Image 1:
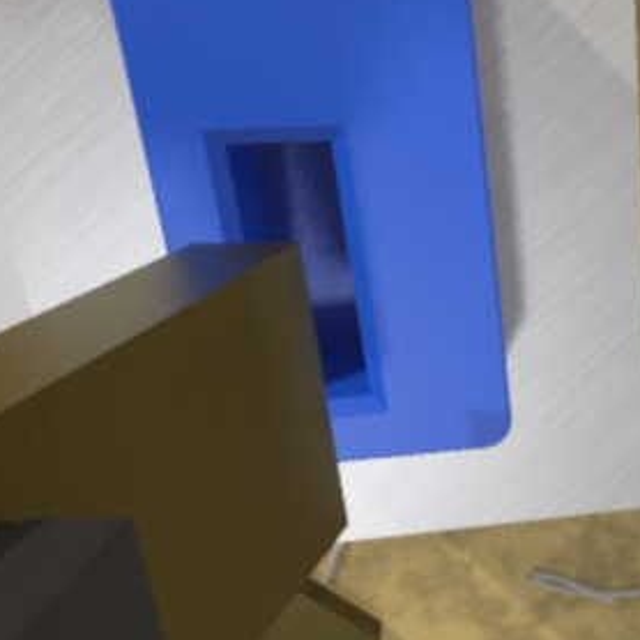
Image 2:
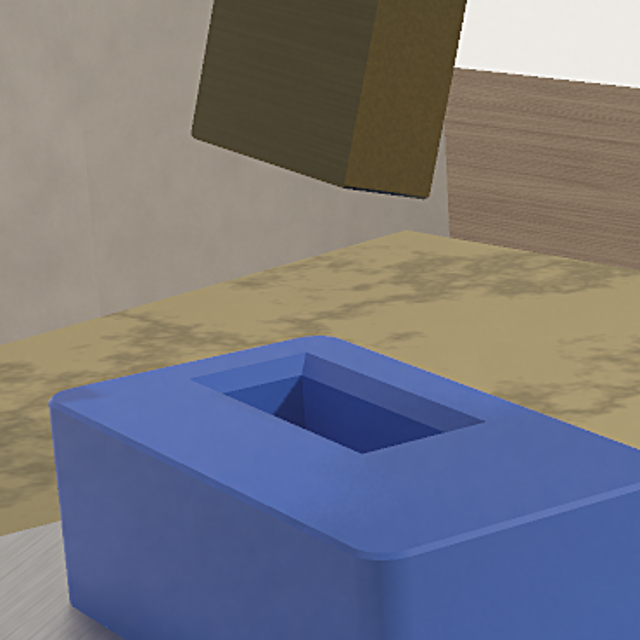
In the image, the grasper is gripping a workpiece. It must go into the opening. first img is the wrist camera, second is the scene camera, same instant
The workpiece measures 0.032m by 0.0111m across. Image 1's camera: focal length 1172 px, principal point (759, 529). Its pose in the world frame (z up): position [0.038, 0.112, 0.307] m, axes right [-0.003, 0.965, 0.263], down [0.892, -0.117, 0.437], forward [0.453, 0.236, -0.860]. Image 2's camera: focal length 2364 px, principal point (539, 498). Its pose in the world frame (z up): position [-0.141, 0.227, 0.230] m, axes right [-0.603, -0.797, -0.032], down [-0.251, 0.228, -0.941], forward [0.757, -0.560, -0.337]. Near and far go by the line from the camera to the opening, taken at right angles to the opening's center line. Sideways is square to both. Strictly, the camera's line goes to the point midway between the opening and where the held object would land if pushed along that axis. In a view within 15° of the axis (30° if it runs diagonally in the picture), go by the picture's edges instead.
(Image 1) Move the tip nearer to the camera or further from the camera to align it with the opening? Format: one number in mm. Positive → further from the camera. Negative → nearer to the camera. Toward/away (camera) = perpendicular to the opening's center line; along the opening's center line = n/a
-5.6
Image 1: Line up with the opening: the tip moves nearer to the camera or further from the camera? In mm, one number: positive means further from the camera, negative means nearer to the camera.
-5.6
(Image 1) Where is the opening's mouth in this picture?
(301, 281)
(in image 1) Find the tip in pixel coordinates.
(275, 390)
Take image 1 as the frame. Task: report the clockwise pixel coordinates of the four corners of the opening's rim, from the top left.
(222, 147), (330, 143), (370, 400), (274, 409)
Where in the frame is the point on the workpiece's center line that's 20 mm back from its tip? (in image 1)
(194, 458)
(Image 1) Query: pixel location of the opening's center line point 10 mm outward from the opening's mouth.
(295, 303)
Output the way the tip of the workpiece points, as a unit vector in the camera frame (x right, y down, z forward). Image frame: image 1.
[0.00, -0.43, 0.90]
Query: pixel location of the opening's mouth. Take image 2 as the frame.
(332, 399)
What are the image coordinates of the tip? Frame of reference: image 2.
(305, 168)
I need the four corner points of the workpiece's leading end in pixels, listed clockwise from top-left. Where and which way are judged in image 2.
(190, 137), (272, 149), (428, 200), (343, 188)
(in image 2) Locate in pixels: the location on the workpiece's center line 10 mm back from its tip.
(321, 78)
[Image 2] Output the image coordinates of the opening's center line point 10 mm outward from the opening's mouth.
(326, 313)
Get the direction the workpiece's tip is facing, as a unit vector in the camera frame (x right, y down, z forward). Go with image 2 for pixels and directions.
[-0.20, 0.96, 0.20]
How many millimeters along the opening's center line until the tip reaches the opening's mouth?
25.2 mm
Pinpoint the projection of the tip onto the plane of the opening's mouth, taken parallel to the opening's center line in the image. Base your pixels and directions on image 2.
(319, 386)
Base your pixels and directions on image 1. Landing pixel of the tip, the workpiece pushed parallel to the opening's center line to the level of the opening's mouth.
(294, 324)
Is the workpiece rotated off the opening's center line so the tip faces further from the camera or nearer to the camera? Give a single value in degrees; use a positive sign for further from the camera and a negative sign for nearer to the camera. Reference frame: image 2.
-7
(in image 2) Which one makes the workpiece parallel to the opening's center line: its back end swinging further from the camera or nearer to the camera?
Nearer
